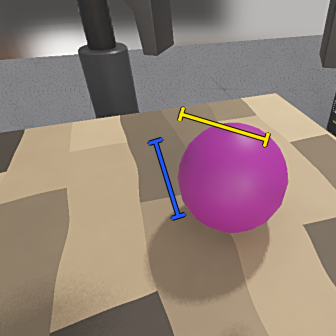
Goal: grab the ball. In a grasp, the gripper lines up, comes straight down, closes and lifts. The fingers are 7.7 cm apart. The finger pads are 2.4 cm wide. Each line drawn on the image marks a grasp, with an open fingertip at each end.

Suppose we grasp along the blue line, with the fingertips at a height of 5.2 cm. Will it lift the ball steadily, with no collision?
No.
